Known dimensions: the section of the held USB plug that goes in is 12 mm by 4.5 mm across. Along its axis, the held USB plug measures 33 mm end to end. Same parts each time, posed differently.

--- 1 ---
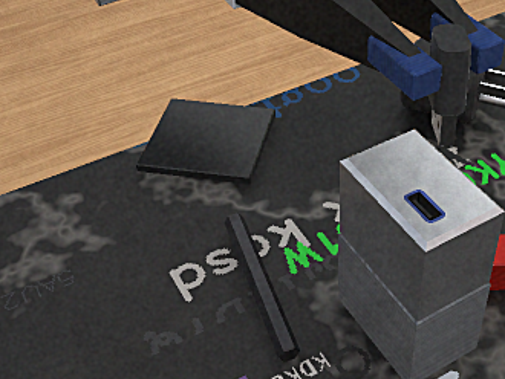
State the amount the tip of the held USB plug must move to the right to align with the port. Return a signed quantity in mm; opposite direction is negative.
-3.0

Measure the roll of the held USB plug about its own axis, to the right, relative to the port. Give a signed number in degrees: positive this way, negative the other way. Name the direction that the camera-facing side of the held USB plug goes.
-26

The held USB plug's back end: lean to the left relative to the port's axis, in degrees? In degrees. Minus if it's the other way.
+1

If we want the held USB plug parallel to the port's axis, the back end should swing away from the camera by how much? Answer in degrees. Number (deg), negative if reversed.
-2
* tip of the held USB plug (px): (442, 134)

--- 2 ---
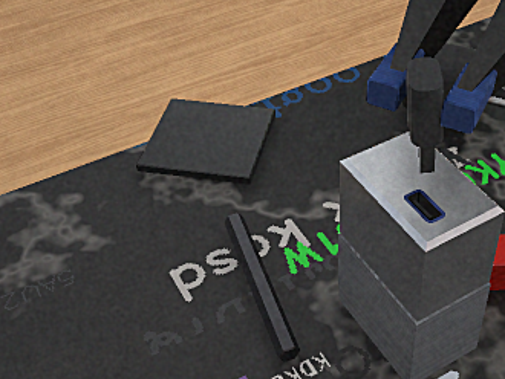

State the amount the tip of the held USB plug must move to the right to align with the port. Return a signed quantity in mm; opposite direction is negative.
+1.4

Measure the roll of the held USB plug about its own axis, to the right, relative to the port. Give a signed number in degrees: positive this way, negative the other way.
-30

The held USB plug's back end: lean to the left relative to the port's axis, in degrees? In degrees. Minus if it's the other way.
+4

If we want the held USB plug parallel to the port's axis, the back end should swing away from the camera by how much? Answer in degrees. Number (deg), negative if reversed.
+4
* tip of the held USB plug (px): (425, 159)

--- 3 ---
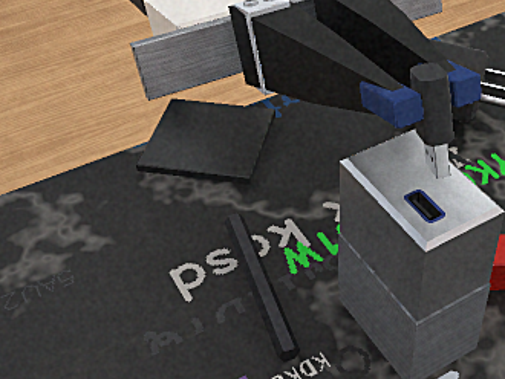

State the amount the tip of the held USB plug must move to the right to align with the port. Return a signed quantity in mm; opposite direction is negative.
-2.9

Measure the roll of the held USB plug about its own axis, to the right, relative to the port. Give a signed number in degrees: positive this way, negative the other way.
-20

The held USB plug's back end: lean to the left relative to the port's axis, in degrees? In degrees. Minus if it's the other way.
+11

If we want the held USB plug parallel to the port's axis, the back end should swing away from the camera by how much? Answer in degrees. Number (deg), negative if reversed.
-14
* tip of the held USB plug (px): (437, 169)

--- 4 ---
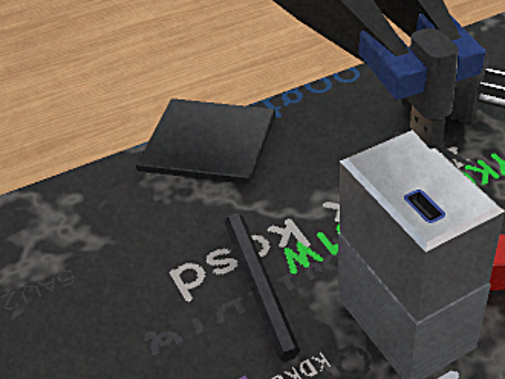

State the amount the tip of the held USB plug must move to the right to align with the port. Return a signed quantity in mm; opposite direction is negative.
+1.8

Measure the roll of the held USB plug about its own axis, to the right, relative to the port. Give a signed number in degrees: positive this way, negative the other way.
-6

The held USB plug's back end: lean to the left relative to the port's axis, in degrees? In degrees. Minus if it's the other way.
+1

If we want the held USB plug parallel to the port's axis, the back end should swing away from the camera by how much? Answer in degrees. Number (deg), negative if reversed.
-1
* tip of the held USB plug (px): (426, 136)

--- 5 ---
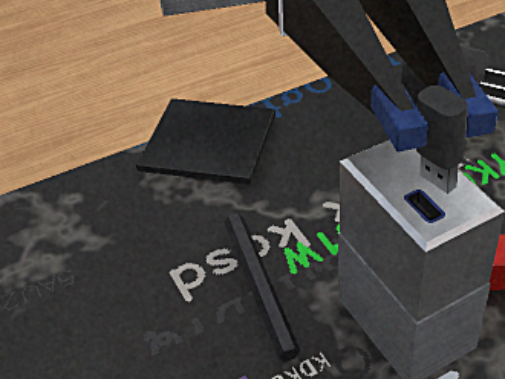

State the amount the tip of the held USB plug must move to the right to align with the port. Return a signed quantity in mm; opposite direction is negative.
-3.4

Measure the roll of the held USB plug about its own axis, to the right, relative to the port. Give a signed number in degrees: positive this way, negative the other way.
+10

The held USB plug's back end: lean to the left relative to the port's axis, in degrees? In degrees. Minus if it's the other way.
+3

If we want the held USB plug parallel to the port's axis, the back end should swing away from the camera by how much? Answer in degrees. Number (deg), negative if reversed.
+3
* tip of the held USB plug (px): (438, 181)

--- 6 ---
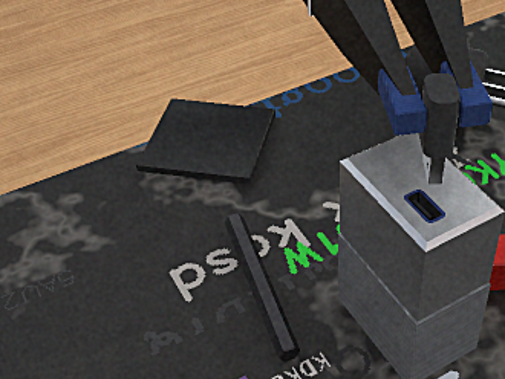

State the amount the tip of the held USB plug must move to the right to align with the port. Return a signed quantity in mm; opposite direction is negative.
-1.2

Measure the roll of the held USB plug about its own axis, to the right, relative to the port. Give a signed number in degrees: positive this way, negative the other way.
-29

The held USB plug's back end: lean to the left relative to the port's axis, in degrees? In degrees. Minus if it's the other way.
0

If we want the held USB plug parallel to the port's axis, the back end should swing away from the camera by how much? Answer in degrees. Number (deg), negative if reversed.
0
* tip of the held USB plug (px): (432, 171)

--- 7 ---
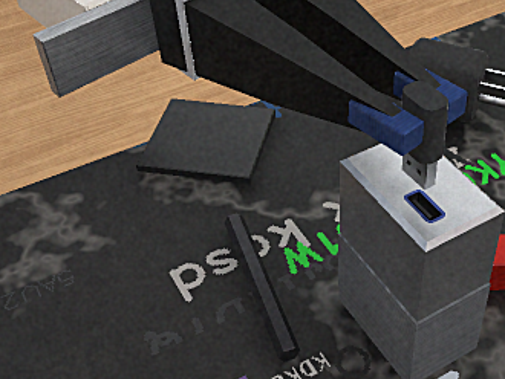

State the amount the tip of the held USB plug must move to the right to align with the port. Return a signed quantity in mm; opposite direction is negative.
+3.0

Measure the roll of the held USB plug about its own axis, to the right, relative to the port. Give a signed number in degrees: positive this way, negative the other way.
+2

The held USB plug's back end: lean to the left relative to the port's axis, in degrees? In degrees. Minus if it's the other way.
0

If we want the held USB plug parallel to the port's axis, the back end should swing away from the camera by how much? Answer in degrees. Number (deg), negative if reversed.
0
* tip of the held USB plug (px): (418, 177)

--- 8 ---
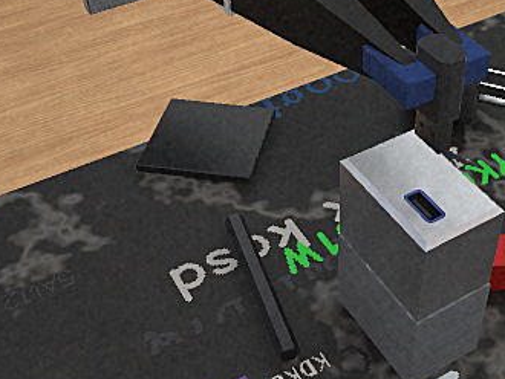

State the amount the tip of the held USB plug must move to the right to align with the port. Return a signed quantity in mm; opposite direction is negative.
0.0

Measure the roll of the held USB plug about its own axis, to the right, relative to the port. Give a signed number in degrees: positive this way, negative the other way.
0

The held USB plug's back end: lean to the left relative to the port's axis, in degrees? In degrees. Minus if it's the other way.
0

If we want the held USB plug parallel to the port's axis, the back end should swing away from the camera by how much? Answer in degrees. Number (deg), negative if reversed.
0
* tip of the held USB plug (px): (431, 141)
